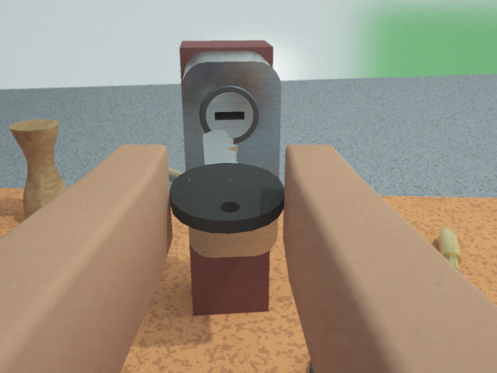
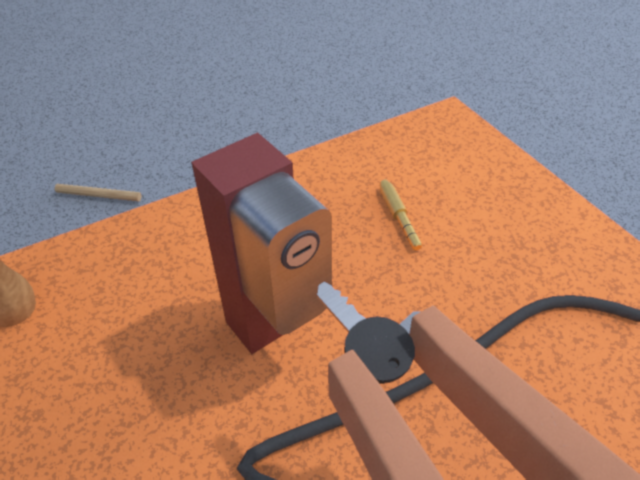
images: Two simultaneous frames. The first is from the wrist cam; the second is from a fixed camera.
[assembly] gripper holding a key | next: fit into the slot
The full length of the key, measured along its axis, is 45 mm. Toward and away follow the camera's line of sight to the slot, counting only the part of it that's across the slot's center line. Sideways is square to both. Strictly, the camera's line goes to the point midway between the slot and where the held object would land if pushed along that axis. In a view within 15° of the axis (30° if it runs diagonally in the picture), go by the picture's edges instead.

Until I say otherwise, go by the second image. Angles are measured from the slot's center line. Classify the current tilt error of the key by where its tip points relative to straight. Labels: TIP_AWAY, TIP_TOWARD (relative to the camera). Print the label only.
TIP_TOWARD
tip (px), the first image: [218, 133]
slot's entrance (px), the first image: [229, 115]
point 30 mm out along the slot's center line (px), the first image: [236, 143]
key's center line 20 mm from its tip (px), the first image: [223, 166]
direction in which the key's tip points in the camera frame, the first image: [-0.11, -0.49, 0.86]
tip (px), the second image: [321, 284]
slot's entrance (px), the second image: [301, 251]
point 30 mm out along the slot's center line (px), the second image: [349, 298]
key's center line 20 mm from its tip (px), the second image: [355, 322]
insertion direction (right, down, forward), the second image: [-0.60, -0.57, 0.56]
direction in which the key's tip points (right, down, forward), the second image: [-0.62, -0.65, 0.44]
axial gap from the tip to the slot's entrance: 18.2 mm
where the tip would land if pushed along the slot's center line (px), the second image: [293, 256]
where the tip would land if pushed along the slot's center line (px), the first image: [216, 117]

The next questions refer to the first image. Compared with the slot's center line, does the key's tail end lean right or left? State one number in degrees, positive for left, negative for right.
-1

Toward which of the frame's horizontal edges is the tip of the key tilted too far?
Toward the top edge

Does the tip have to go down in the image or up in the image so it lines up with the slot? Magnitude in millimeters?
0.4 mm up

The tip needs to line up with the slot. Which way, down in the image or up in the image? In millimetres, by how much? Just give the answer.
0.4 mm up
